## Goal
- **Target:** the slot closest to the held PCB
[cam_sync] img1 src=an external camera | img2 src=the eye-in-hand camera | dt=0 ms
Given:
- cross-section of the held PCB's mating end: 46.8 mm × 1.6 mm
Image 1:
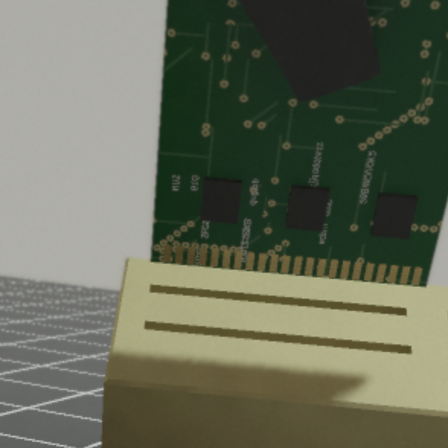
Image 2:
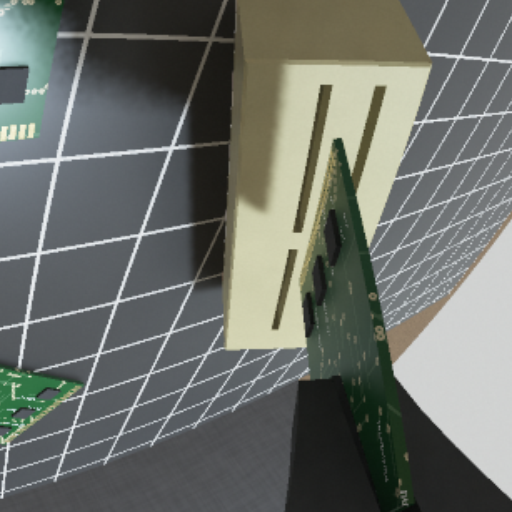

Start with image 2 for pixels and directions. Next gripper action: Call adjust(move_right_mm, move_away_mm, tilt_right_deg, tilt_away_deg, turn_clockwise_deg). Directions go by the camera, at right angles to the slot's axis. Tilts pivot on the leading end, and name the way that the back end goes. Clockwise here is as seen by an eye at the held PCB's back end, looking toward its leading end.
adjust(0.4, 0.1, 0, 0, 0)

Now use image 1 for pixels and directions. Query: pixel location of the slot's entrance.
(277, 337)

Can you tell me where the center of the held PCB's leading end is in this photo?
(287, 272)

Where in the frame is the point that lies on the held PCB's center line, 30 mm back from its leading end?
(312, 113)

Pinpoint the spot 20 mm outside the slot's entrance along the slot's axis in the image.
(291, 244)

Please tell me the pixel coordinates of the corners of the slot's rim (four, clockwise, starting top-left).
(144, 320), (411, 345), (412, 354), (143, 329)

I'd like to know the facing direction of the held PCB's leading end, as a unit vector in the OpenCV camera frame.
[-0.05, 0.77, 0.64]

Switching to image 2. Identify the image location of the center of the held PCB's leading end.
(317, 219)

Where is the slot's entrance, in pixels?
(310, 168)

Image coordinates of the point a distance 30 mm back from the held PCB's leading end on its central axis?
(338, 352)

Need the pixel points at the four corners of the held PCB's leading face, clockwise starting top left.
(332, 139), (341, 139), (305, 278), (299, 278)

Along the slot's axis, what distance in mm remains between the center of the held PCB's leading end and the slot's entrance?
14.5 mm

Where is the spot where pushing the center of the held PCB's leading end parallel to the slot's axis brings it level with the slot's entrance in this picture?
(308, 168)

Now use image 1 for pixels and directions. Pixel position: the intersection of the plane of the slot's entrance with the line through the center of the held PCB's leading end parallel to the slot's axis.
(277, 338)

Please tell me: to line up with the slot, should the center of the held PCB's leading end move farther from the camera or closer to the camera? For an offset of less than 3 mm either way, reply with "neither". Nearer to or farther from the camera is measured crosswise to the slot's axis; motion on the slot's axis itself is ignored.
neither
